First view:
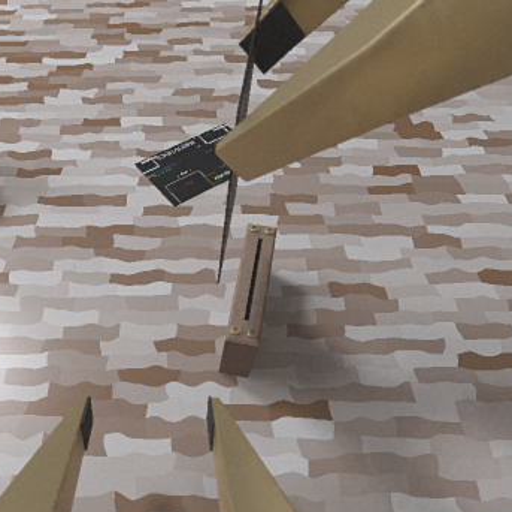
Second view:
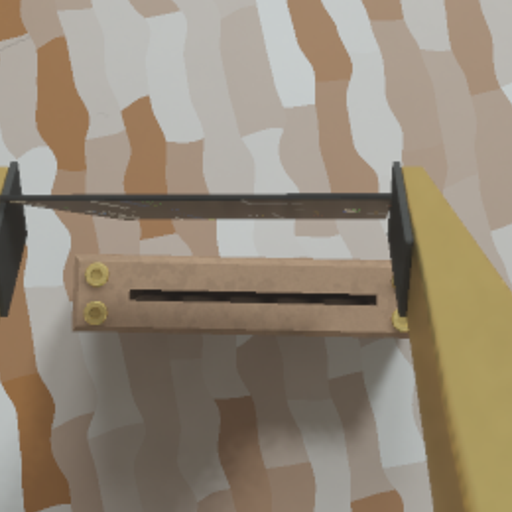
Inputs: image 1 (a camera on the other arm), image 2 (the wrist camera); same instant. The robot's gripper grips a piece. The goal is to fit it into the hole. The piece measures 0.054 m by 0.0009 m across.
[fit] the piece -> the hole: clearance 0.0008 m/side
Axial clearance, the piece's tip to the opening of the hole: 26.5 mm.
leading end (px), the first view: (227,236)
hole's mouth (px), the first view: (253,277)
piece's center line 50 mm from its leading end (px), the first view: (238,149)
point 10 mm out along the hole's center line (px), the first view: (257,264)
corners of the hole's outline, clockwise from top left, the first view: (258,238), (262,238), (248,320), (244,320)
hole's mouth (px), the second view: (253,297)
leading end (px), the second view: (253,217)
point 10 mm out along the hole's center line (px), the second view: (252,299)
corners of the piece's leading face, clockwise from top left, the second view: (130,215), (379,215), (379,219), (130,220)
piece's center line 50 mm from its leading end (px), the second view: (224,207)
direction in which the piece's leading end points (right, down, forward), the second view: [0.10, 0.16, 0.98]
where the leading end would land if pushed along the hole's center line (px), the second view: (254,220)
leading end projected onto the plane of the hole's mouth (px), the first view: (221,271)
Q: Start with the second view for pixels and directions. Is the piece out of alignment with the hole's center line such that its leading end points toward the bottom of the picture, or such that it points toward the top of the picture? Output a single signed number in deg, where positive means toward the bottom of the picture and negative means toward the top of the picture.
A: 0
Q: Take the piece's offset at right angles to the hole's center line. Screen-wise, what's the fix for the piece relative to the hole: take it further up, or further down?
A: Take it further down on the screen.
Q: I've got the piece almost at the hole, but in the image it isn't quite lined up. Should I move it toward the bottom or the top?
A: bottom
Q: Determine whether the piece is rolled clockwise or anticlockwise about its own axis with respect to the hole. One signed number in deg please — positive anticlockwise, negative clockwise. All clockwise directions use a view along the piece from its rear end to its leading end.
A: 1
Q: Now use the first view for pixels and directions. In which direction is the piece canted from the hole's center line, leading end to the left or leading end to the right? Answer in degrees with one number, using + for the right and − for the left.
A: 0
